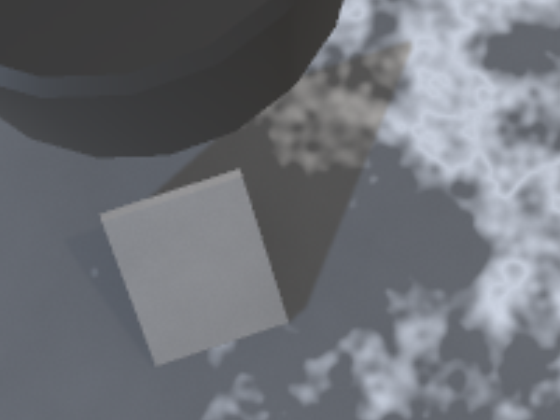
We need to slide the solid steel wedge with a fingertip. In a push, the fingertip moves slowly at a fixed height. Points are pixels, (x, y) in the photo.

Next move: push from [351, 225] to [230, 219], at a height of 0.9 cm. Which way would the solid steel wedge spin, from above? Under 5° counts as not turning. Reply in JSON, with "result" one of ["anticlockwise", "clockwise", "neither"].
{"result": "anticlockwise"}
